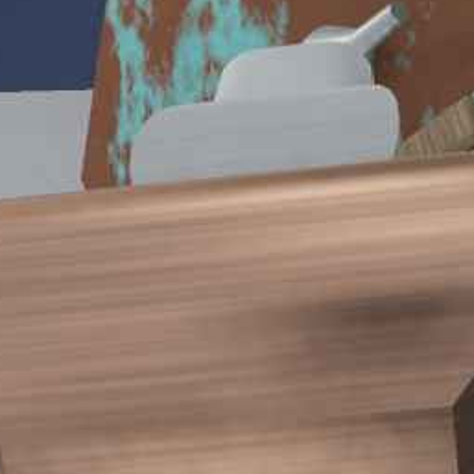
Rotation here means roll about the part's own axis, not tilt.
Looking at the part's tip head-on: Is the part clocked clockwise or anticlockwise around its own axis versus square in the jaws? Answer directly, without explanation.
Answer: Clockwise
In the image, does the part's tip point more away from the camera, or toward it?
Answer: Away
